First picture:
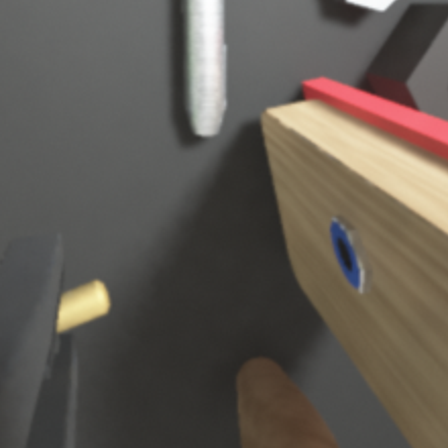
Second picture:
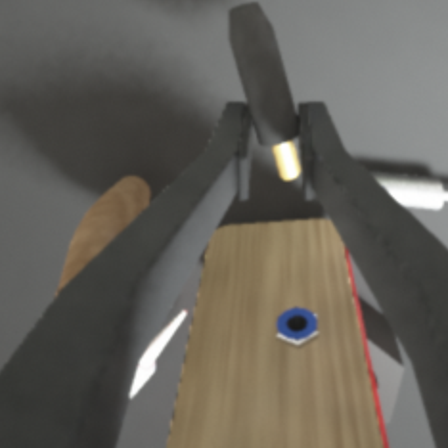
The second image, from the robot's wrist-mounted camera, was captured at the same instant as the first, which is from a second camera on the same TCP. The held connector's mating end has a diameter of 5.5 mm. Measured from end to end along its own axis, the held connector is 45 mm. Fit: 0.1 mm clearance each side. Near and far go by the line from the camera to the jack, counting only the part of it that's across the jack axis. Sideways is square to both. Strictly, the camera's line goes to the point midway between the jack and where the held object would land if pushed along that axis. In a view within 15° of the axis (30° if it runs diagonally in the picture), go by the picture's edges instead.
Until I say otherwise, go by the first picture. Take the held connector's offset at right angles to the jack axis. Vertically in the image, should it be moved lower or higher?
Lower
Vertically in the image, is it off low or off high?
High
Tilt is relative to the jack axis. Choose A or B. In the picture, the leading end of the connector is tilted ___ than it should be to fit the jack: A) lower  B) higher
B
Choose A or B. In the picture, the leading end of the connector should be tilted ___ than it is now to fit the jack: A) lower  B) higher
A
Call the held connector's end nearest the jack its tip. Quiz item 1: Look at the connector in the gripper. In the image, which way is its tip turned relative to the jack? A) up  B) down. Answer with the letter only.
A
